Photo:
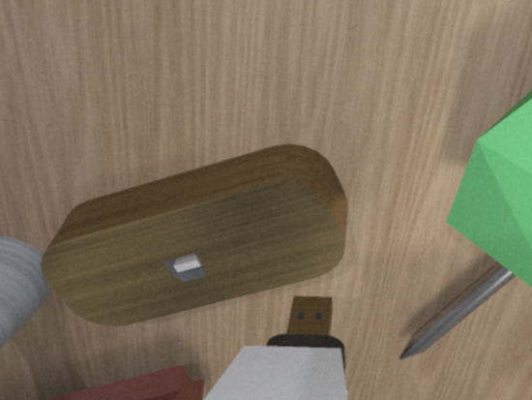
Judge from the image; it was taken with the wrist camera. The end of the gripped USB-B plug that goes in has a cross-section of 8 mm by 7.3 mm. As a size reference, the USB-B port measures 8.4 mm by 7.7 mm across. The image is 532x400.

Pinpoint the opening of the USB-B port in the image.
(186,268)

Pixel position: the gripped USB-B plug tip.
(313,308)

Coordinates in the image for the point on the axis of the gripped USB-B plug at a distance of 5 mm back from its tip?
(310,326)

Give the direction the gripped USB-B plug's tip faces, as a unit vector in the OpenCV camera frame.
[0.02, -0.48, 0.88]

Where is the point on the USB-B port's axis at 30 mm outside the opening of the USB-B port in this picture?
(149,375)

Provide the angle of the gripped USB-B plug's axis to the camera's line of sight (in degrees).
45.7°

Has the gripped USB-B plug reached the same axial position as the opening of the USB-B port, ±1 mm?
no

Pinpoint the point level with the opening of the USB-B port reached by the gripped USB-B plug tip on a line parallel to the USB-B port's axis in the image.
(320,241)

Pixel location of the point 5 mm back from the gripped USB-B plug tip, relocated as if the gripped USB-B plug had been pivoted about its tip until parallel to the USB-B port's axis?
(311,327)

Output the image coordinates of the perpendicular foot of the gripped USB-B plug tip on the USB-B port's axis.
(162,337)

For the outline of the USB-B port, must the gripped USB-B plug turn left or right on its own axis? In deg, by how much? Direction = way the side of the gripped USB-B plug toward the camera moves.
left, 19.7°

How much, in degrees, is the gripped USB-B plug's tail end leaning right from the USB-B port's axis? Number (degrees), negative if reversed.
-2.4

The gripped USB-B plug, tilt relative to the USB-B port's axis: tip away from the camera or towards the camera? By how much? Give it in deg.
away, 2.6°

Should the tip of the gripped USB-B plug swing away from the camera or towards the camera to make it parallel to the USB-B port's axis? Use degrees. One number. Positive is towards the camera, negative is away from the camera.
2.6

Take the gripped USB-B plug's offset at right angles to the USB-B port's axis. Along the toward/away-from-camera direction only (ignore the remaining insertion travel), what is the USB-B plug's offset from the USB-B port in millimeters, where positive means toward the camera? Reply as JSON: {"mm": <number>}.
{"mm": 17.4}

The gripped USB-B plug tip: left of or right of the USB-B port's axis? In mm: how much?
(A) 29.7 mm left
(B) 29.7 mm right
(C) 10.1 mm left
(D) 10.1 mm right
B

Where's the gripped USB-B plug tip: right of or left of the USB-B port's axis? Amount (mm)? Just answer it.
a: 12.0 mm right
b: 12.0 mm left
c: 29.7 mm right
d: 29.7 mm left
c
